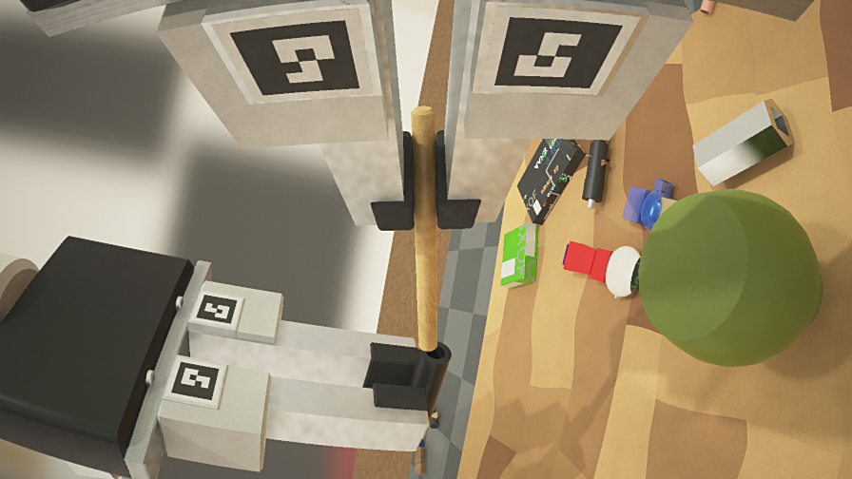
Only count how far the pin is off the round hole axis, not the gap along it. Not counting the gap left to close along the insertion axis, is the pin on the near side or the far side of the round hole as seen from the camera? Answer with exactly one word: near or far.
near
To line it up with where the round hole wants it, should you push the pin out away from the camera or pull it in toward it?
Push out
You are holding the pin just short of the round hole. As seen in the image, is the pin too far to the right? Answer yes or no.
No
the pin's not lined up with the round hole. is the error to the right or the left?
to the left
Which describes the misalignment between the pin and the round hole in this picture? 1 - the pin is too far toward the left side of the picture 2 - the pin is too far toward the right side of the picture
1
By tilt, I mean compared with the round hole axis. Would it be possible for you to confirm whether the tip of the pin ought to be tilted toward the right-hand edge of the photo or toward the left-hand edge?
It ought to be tilted toward the left-hand edge.
